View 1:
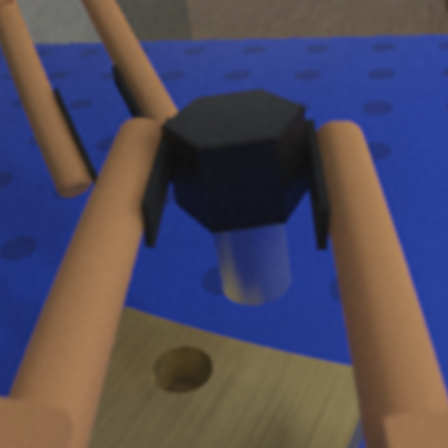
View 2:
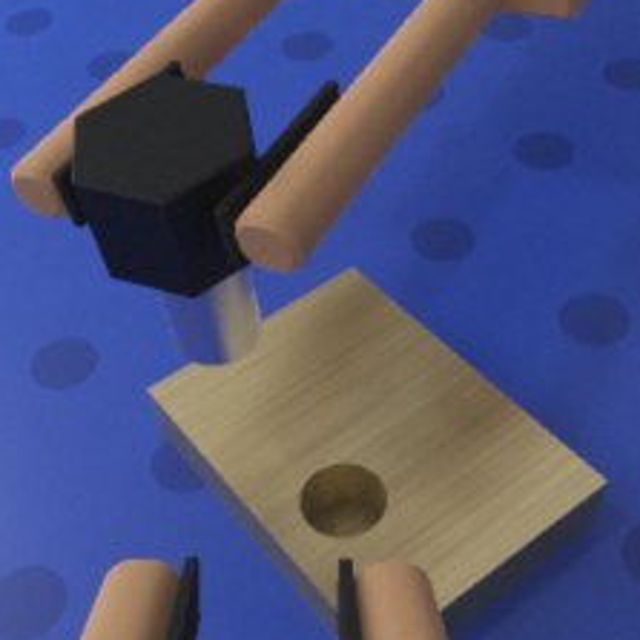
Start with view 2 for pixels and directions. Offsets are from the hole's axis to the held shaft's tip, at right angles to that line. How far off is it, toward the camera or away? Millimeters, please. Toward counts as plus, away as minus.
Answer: -18 mm
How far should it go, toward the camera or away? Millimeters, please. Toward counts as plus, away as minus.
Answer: +18 mm
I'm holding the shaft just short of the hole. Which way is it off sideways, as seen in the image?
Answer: Left.
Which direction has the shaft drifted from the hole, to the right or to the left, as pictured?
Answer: It has drifted to the left.
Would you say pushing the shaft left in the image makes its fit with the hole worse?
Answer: Yes
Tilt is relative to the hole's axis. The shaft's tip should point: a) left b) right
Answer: a
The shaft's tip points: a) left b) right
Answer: b
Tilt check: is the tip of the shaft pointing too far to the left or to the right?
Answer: right
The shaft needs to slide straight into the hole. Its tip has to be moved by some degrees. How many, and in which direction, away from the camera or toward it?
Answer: 2 degrees, toward the camera.
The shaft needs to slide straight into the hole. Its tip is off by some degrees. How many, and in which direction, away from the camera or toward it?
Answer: 2 degrees, away from the camera.
